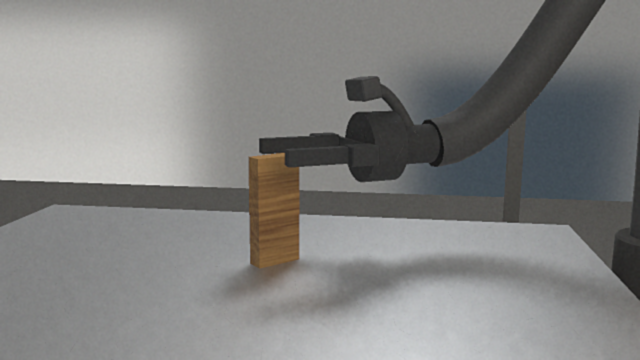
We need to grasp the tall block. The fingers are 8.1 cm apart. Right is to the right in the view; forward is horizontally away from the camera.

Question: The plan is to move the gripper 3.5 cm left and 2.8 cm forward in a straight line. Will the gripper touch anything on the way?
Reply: Yes
